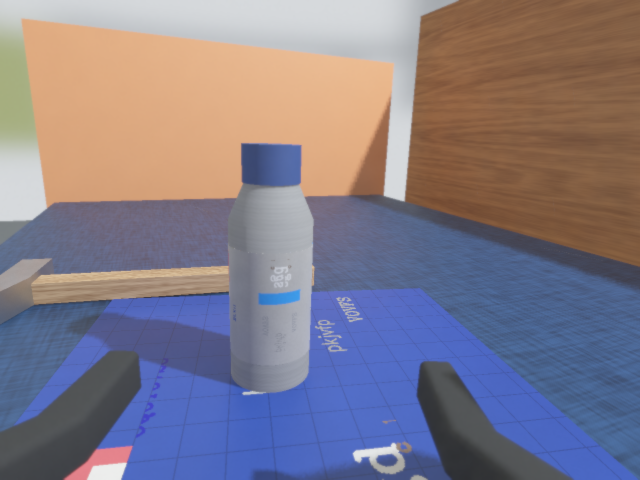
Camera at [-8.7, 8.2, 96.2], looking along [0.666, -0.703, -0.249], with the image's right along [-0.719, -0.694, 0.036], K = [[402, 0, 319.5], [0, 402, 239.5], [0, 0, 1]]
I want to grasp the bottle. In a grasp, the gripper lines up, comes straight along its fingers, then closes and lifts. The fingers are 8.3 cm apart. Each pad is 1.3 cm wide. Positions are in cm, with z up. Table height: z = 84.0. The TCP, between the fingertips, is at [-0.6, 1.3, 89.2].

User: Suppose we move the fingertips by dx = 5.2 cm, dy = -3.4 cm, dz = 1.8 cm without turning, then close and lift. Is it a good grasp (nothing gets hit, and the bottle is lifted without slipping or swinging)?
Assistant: No
